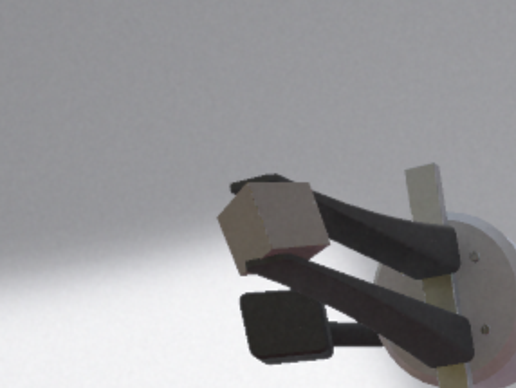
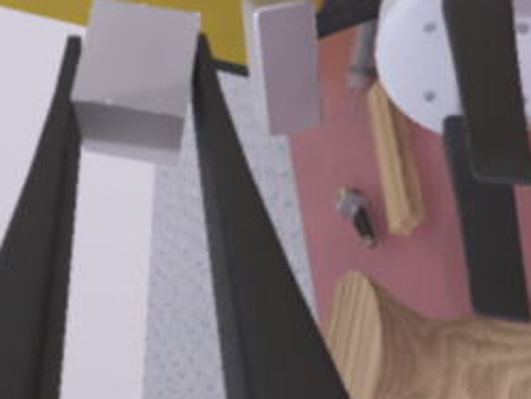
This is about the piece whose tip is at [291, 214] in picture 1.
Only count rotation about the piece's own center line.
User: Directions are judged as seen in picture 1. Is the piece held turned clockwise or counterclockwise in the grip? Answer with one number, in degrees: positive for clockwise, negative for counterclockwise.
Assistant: -11
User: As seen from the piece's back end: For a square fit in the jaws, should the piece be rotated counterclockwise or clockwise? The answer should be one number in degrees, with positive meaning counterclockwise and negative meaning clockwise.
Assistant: 11
